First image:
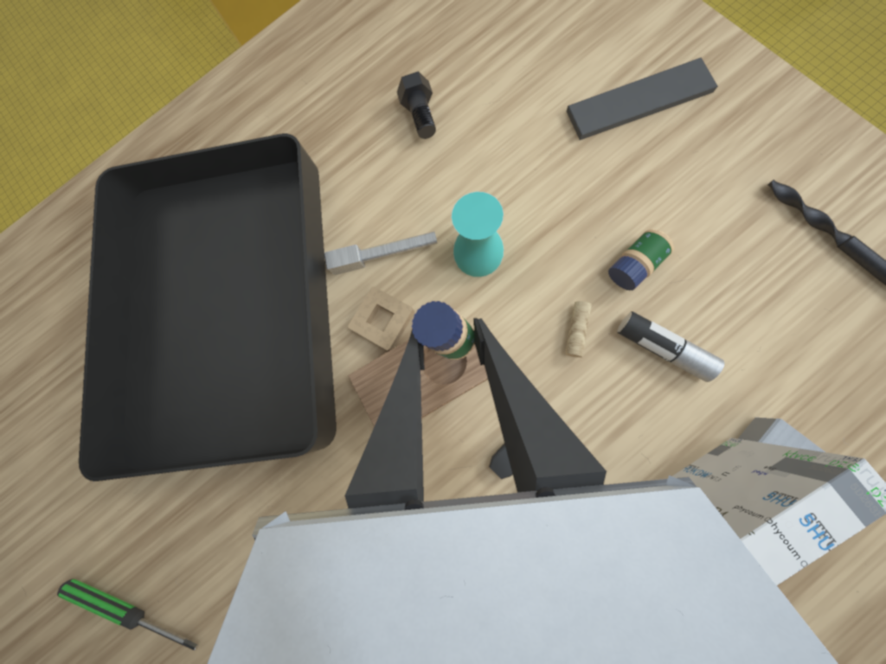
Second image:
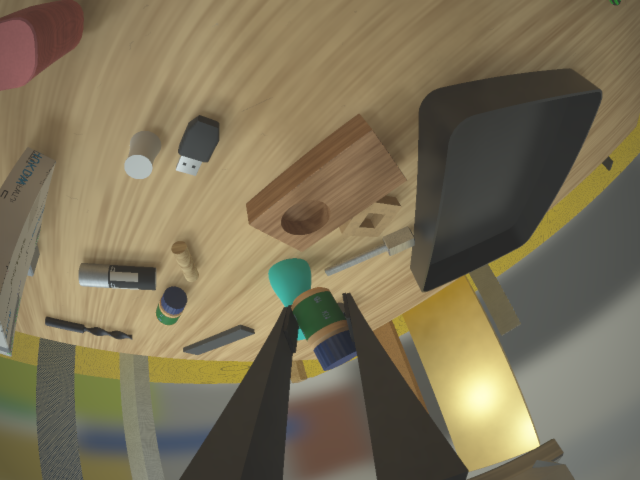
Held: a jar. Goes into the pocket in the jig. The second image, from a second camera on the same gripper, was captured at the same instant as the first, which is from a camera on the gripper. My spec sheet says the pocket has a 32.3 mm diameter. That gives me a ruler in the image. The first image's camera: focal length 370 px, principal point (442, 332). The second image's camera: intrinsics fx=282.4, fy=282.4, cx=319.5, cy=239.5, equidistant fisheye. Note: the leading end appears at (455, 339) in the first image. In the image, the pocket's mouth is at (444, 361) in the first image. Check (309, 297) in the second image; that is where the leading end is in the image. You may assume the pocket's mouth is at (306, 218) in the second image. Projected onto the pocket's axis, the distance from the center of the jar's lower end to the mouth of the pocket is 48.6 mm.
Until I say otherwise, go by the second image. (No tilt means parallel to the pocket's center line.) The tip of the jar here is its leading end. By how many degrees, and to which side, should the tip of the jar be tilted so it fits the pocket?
11° to the right
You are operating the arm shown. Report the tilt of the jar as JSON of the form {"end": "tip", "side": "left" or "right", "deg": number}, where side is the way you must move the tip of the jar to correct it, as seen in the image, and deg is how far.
{"end": "tip", "side": "right", "deg": 11}
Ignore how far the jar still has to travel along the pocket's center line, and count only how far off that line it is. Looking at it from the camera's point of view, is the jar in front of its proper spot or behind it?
behind
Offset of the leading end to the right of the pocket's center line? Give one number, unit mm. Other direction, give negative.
-12
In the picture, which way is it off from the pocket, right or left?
left
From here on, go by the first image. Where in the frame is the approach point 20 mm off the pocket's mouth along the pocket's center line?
(440, 358)
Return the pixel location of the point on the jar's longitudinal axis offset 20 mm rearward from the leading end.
(446, 332)
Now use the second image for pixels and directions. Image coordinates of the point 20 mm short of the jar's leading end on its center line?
(325, 328)
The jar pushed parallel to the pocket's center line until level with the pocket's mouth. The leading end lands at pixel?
(290, 231)
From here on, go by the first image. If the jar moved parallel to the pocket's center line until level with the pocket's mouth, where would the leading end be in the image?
(460, 350)
